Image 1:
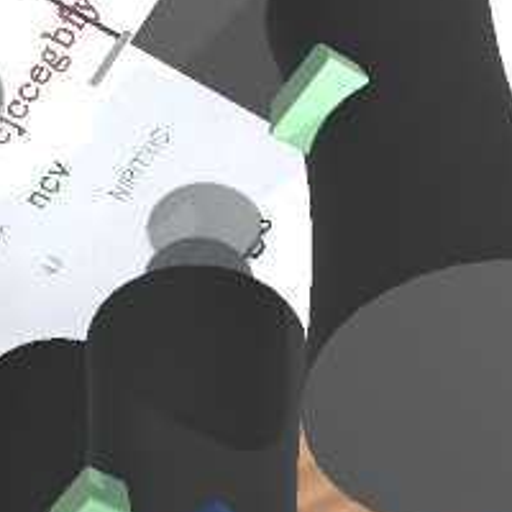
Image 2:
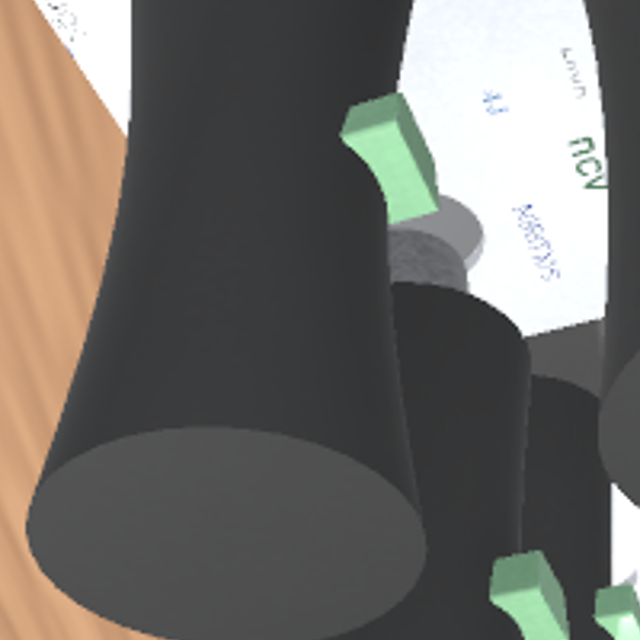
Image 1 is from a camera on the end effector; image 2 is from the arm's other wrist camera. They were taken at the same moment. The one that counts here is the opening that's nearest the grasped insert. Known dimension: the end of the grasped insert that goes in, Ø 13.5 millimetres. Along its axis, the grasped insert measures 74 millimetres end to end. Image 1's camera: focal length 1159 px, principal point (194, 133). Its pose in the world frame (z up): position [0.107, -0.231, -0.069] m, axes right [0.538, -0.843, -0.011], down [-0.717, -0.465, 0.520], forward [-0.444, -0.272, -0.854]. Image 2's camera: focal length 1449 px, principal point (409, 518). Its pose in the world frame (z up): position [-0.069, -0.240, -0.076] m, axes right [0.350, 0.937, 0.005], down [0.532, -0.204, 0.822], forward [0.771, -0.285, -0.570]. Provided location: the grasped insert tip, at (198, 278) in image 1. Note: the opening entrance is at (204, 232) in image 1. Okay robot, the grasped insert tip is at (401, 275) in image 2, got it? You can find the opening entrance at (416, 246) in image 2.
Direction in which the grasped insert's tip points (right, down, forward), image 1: [0.02, -0.52, 0.85]
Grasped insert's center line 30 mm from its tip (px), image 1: (192, 466)
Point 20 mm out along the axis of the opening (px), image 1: (203, 339)
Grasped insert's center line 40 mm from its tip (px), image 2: (406, 608)
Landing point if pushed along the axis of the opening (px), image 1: (199, 248)
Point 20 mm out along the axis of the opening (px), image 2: (418, 392)
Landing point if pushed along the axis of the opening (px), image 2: (401, 232)
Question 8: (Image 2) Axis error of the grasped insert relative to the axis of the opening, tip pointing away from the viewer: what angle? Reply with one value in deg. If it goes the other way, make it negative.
0.5
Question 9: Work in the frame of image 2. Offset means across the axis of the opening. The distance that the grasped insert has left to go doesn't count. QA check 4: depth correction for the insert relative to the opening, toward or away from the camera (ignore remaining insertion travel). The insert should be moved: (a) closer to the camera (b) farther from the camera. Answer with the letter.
b
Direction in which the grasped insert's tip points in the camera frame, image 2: [-0.01, -0.82, 0.58]
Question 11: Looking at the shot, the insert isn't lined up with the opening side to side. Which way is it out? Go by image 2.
Left
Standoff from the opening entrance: 6.1 mm
